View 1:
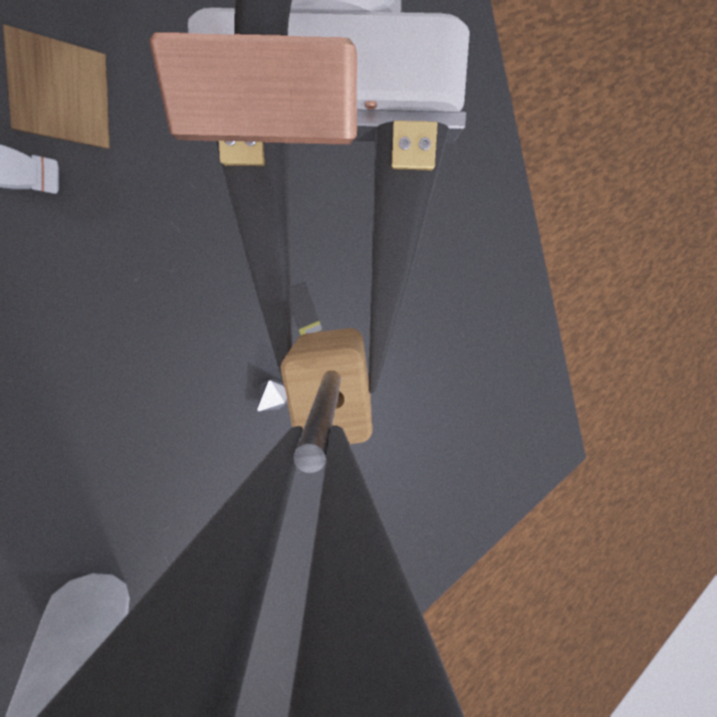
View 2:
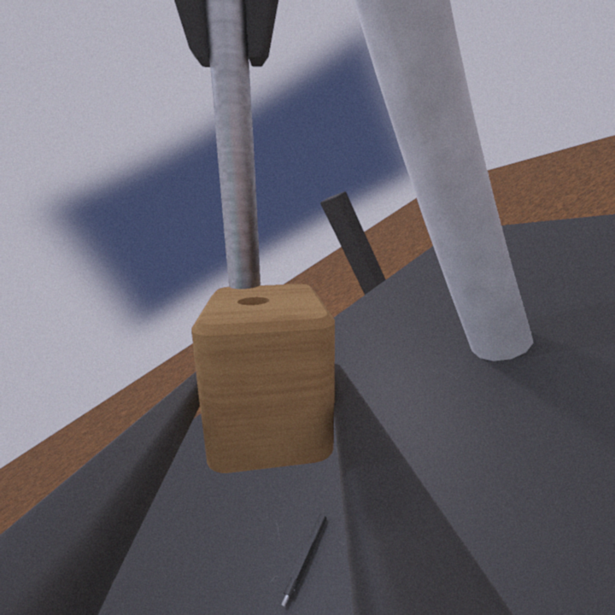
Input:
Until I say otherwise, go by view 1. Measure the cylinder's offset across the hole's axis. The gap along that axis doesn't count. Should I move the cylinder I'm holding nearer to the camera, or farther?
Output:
I should move it farther.
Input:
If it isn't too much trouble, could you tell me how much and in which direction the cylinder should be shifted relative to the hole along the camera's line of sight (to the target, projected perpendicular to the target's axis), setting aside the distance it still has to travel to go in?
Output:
12 mm away from the camera
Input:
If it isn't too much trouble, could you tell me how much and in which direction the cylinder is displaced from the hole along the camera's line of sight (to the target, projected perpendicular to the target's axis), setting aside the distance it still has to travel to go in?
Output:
12 mm toward the camera
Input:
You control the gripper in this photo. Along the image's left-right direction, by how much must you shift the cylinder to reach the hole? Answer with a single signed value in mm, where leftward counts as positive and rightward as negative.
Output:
-3 mm
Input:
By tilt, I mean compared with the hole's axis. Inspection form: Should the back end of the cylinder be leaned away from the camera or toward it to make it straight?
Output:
The back end should be leaned 3° away from the camera.
